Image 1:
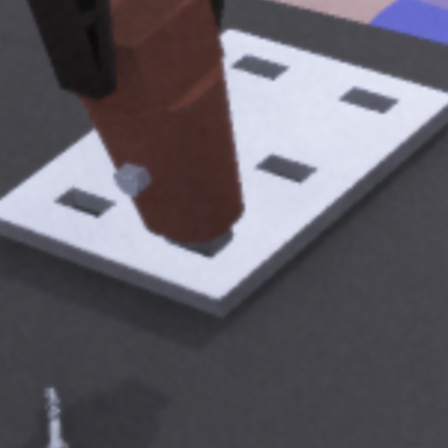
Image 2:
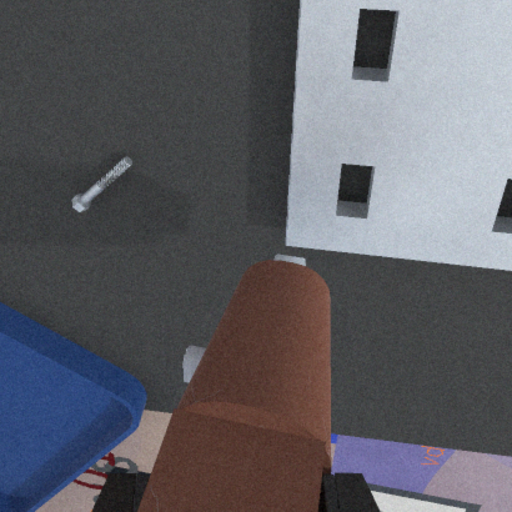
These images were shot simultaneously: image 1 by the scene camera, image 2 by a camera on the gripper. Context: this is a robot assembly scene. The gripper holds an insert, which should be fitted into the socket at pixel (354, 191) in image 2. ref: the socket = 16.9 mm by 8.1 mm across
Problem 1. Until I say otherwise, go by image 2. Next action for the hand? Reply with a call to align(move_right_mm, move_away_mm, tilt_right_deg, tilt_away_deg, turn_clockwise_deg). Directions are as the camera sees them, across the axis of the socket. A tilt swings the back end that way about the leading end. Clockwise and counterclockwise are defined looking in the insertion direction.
align(14.8, -16.8, 4, 3, 0)
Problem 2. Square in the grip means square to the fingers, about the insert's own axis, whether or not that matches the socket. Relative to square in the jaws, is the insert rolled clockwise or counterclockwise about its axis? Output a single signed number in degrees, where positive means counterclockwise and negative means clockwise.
-1
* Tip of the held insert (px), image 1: (202, 241)
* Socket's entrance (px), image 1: (196, 242)
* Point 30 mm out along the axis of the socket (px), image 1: (178, 149)
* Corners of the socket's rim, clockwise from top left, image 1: (163, 241), (182, 225), (230, 242), (211, 258)
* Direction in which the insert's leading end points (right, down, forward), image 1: [0.17, 0.77, 0.61]
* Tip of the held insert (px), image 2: (289, 278)
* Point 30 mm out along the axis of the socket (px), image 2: (354, 279)
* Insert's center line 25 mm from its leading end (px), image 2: (272, 356)
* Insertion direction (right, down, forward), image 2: [0.17, -0.55, 0.82]
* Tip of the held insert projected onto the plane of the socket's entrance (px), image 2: (294, 236)
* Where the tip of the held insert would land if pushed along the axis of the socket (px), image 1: (212, 289)
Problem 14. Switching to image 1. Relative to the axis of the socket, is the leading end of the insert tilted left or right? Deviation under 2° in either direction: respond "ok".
Right
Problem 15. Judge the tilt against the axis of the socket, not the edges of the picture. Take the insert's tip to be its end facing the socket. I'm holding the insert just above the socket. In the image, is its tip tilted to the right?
Yes
